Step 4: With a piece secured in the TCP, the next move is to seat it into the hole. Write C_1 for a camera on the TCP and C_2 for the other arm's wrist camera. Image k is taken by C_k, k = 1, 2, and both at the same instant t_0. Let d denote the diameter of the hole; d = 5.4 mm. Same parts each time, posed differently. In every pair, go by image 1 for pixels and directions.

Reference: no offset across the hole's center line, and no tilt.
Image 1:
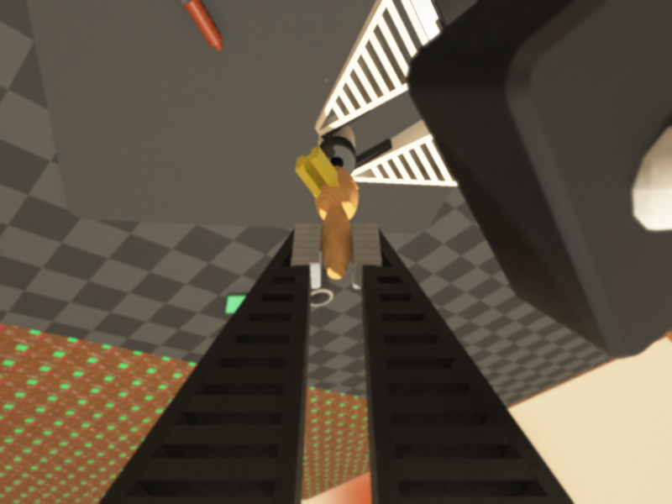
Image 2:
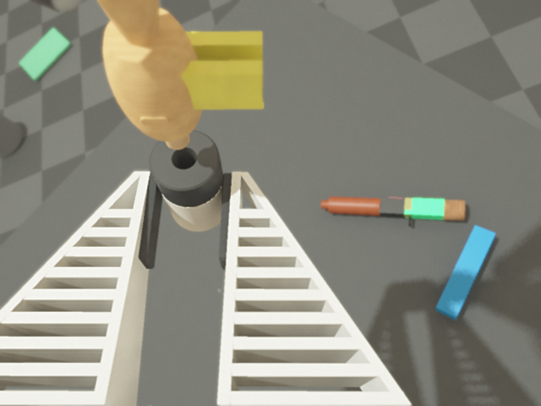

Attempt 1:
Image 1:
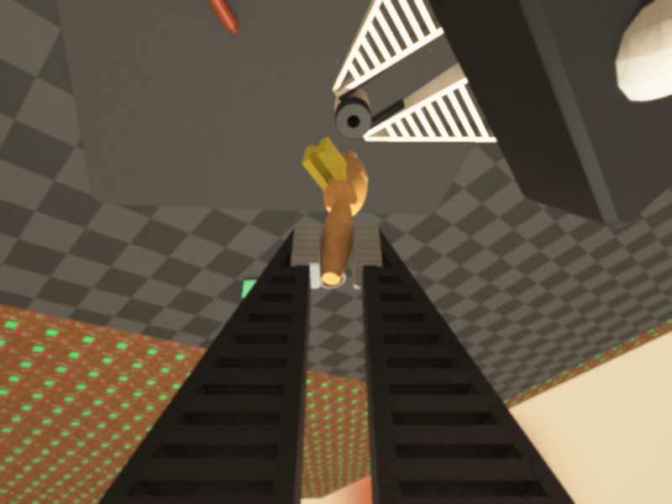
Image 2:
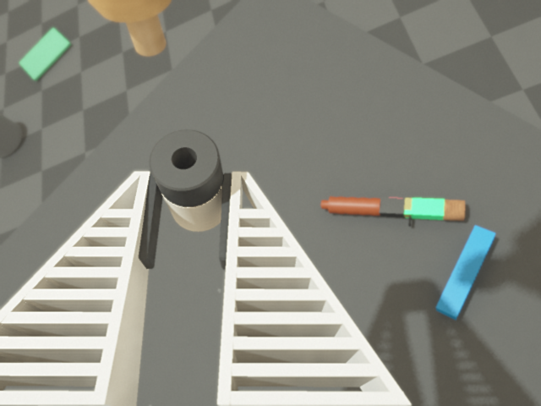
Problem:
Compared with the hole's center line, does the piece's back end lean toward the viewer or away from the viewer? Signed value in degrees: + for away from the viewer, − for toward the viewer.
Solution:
+8
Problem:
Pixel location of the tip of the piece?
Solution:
(349, 155)
